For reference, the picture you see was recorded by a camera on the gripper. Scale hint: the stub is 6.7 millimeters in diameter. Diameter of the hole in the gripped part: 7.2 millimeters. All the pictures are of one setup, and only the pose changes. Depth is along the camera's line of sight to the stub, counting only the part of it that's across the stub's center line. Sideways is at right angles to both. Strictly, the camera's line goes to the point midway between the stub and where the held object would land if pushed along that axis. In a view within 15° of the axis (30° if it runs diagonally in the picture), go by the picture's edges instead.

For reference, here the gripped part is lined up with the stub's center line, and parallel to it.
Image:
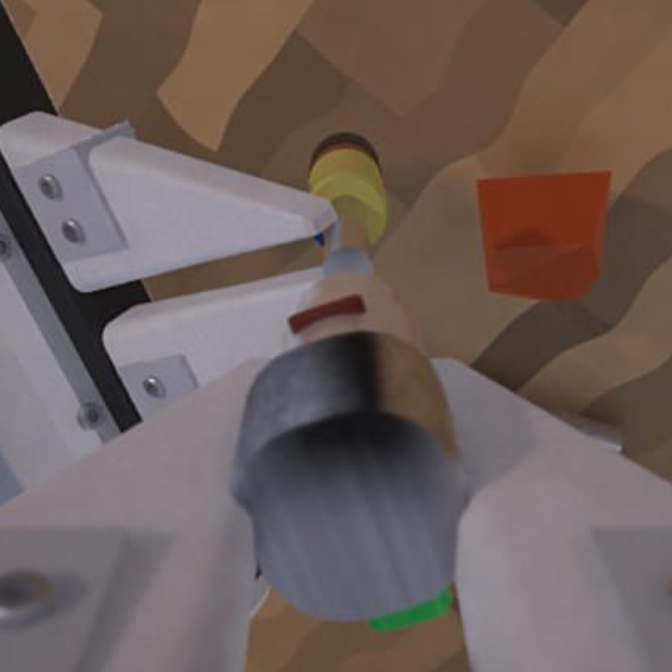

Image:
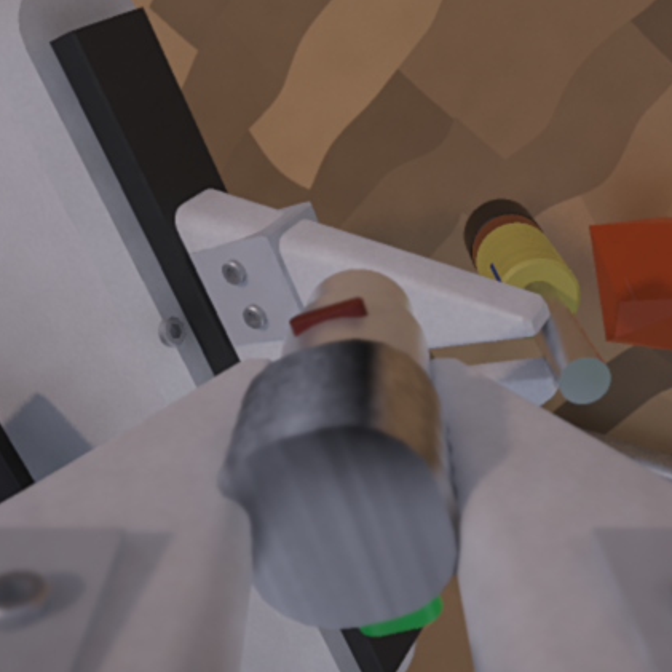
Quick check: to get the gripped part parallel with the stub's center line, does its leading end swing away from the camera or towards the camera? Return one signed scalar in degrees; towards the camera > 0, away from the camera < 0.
-0.3

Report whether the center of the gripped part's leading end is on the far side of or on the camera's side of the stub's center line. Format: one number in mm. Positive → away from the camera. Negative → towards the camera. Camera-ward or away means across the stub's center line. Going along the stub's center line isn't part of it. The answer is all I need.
-22.0

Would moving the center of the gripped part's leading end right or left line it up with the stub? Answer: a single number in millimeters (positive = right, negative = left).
+23.2
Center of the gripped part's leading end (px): [358, 319]
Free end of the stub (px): [584, 380]
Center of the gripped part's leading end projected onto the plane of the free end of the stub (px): [357, 291]
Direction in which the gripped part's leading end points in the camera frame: [0.05, -0.41, 0.91]

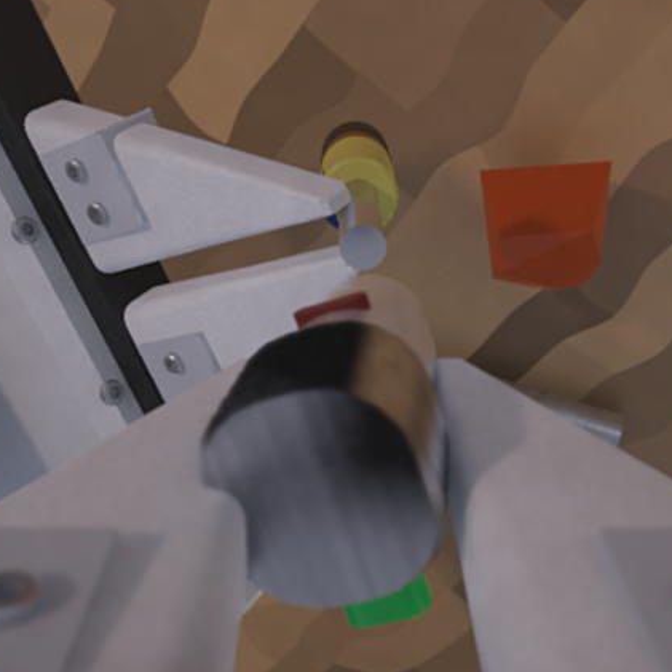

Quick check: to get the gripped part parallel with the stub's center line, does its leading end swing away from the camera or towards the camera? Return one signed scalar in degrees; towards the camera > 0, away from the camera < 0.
+3.3

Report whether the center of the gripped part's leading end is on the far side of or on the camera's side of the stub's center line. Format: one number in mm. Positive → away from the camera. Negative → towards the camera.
+1.4

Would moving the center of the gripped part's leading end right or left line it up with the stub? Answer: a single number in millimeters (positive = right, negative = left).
-0.3
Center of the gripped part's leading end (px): [372, 326]
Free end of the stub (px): [362, 247]
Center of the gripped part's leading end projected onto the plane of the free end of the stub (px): [365, 256]
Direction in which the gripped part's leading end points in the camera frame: [0.13, -0.34, 0.93]

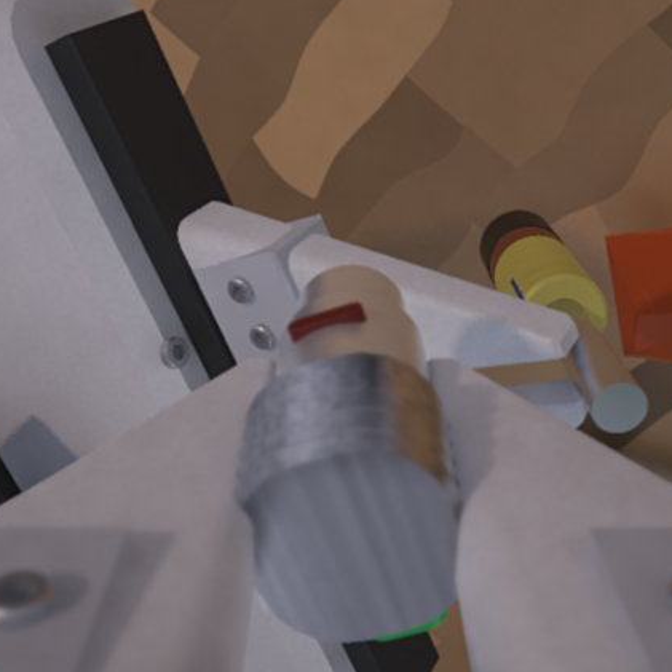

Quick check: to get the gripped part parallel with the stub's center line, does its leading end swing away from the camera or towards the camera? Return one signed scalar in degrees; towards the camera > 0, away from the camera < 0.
-4.8

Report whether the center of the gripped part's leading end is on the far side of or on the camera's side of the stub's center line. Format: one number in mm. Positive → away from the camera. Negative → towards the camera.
-23.6

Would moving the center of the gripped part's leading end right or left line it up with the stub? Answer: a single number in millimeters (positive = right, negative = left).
+25.3
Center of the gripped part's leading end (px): [350, 314]
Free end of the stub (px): [619, 408]
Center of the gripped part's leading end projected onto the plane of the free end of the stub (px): [350, 312]
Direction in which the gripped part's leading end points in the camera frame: [0.01, -0.46, 0.89]

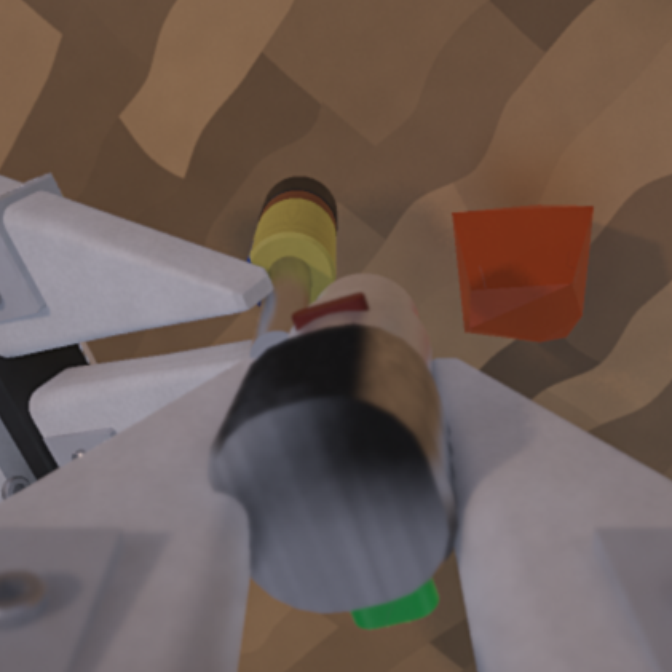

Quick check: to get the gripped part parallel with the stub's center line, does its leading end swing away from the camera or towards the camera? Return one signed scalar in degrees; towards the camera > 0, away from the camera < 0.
+1.4

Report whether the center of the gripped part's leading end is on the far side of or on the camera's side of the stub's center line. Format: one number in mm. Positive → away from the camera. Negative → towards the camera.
-5.4

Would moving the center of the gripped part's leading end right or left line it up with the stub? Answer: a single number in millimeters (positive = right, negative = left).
-10.0
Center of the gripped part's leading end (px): [364, 325]
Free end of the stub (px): [277, 357]
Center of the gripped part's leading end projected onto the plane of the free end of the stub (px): [364, 319]
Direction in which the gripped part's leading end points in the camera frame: [0.09, -0.35, 0.93]

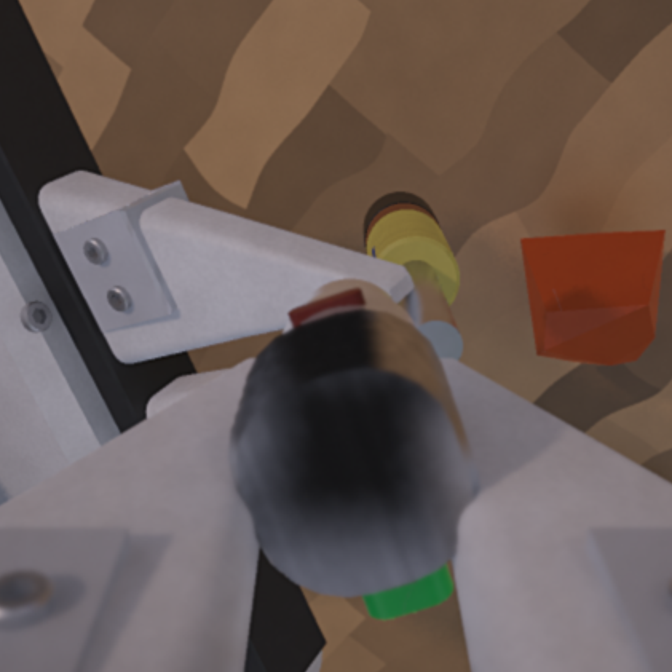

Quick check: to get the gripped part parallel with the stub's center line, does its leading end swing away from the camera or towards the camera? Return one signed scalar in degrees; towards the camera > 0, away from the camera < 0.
+2.1

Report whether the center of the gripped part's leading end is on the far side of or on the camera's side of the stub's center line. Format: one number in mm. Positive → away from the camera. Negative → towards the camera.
-5.3

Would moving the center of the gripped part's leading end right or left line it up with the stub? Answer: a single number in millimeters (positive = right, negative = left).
+9.7
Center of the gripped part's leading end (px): [349, 331]
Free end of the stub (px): [435, 347]
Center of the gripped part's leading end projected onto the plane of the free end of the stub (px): [349, 319]
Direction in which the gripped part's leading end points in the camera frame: [0.00, -0.29, 0.96]

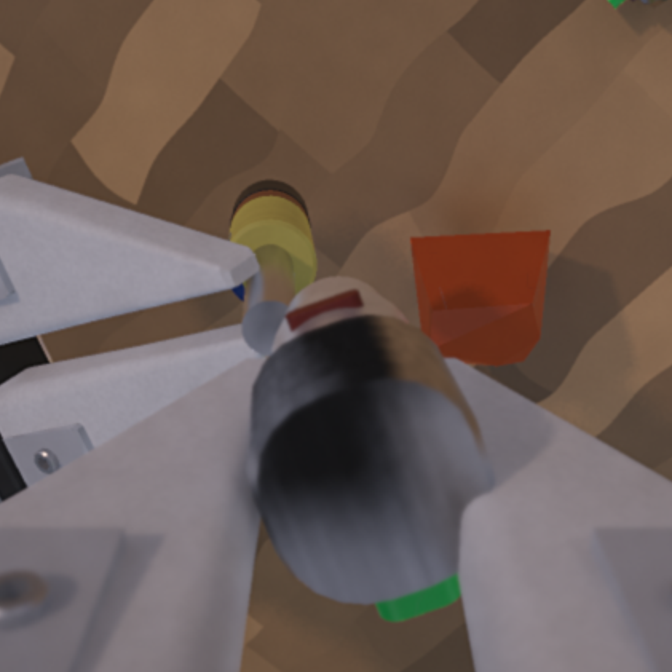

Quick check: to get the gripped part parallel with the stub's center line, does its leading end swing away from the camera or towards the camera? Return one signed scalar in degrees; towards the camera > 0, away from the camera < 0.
0.0

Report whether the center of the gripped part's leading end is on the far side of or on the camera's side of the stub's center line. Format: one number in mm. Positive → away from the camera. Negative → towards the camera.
+0.8

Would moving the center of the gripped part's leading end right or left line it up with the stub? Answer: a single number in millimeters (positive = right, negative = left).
-7.7
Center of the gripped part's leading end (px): [337, 328]
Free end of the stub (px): [270, 328]
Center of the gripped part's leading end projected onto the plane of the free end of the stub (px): [337, 327]
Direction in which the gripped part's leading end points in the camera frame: [-0.07, -0.31, 0.95]

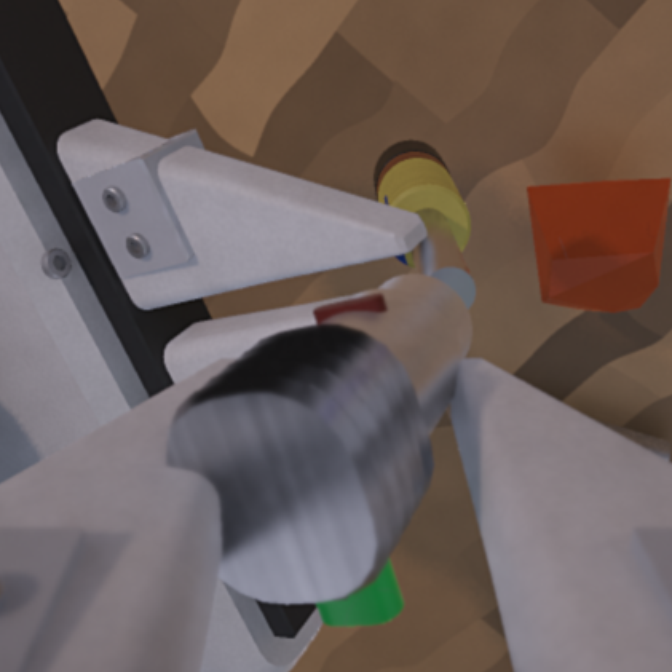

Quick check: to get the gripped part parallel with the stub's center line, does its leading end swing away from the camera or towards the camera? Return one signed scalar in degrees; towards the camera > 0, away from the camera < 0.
+7.0

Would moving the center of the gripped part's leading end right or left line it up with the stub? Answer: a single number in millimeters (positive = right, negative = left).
+4.6
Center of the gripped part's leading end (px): [418, 326]
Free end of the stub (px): [449, 292]
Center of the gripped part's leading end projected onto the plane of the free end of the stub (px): [411, 294]
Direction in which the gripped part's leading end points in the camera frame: [0.36, -0.34, 0.87]
